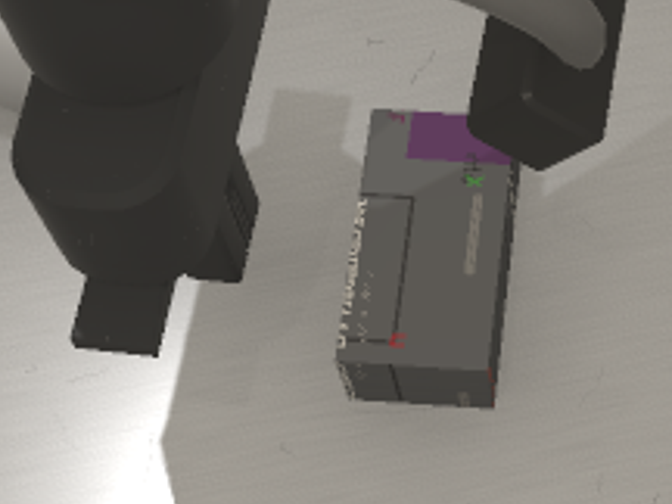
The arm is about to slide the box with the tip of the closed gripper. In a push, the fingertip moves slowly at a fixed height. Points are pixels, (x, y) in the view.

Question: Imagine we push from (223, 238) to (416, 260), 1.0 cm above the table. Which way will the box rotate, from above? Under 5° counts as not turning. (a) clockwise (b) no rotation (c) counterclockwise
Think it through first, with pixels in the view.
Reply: In the view, it goes mostly right.
The center of mass is at (432, 257). Projected to the push's height, it's at (433, 262).
The push's line passes through the center of mass.
Pushing right, through the center of mass, slides it with almost no turn.
Answer: b
